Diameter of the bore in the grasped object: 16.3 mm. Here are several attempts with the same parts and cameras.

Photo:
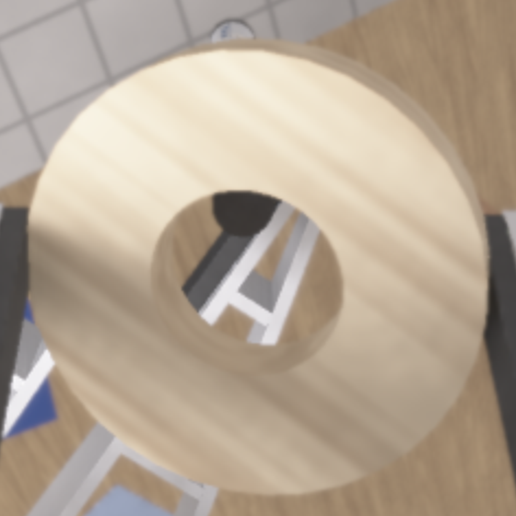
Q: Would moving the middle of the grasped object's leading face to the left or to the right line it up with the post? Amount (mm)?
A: 1 mm left
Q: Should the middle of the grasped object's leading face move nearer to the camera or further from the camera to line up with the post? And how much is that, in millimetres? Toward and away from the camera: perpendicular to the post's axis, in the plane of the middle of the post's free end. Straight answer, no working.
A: 1 mm nearer

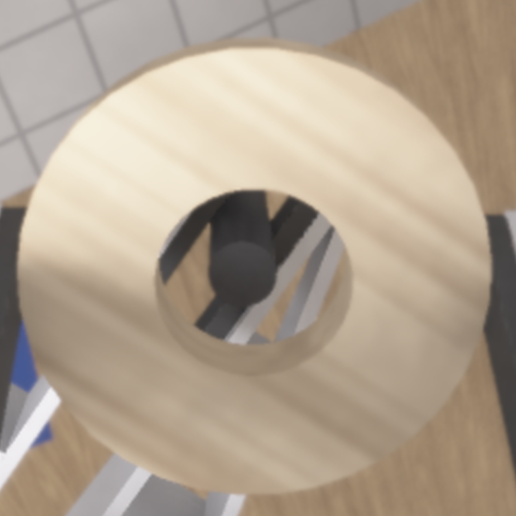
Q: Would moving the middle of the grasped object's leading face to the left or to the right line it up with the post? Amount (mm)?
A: 1 mm left
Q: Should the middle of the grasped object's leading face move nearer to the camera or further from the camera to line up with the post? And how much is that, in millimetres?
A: 2 mm further
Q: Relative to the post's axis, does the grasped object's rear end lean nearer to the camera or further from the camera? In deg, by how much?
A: 0 degrees

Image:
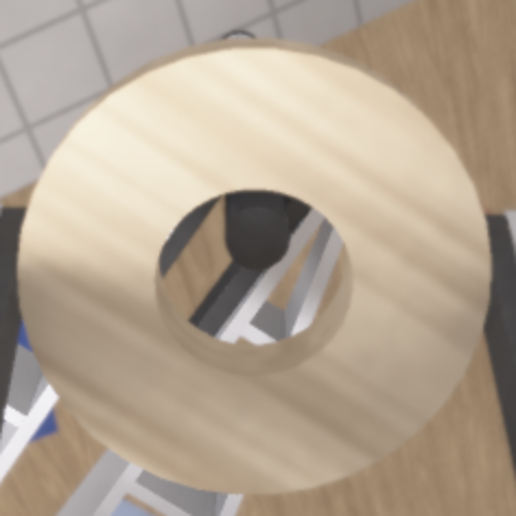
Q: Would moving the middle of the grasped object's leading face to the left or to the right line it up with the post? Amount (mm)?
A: 1 mm right
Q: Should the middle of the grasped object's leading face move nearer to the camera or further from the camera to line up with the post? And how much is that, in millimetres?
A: 0 mm
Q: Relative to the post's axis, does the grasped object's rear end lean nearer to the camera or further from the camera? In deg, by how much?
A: 0 degrees

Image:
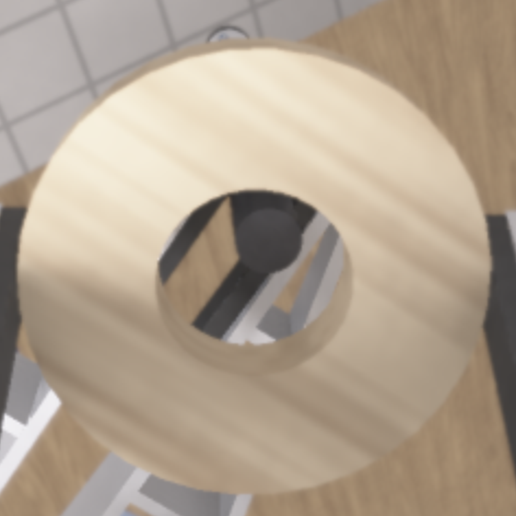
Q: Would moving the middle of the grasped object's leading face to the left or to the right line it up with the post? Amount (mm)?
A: 2 mm right
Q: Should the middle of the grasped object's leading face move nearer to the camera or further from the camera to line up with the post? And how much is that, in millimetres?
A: 0 mm
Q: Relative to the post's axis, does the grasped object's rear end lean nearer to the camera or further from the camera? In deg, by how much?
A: 0 degrees

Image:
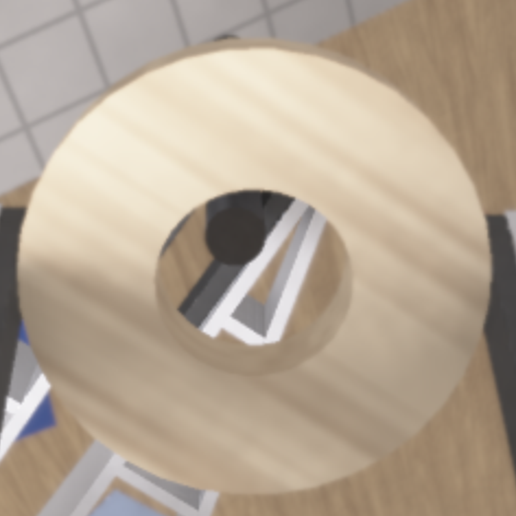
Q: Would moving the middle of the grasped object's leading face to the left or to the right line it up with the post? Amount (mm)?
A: 1 mm left
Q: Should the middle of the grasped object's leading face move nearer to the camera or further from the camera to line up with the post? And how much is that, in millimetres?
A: 2 mm further
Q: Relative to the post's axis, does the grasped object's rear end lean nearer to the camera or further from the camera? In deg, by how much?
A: 0 degrees

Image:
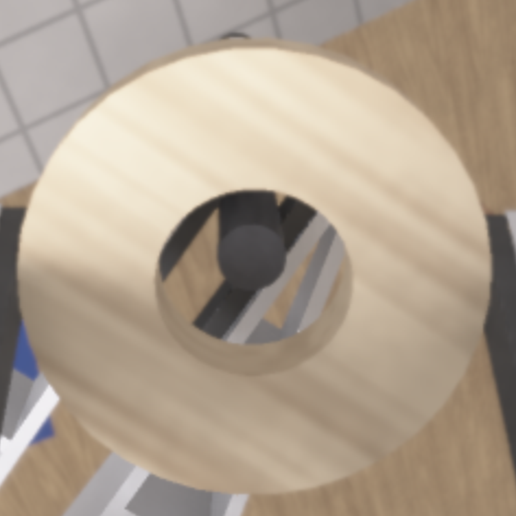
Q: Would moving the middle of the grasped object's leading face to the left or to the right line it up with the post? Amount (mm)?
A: 0 mm
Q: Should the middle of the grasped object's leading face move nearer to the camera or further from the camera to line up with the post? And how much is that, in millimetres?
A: 0 mm
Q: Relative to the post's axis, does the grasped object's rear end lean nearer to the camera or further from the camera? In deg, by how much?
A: 0 degrees

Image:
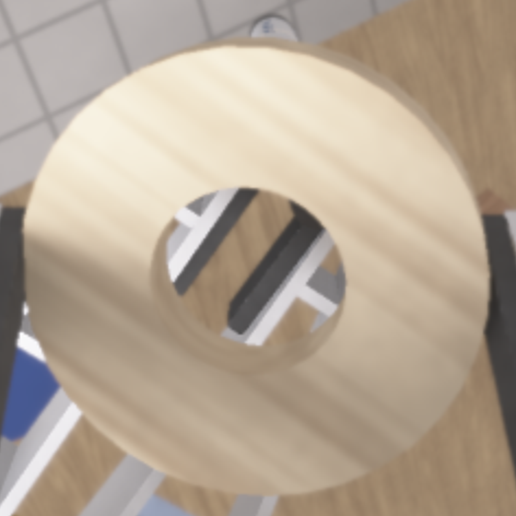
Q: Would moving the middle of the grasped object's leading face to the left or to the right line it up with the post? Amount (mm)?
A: 7 mm right
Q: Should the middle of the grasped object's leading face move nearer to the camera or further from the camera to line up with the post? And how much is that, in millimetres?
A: 1 mm nearer
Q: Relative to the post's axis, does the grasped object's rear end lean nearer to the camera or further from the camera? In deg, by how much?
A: 3 degrees nearer

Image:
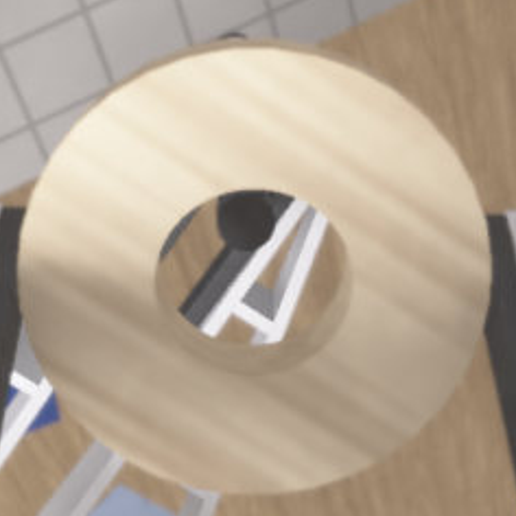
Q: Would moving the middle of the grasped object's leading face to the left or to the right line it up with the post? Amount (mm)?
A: 0 mm
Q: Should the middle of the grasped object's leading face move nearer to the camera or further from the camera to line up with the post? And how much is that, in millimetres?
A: 3 mm further
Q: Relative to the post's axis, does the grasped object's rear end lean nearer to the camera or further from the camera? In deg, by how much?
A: 0 degrees
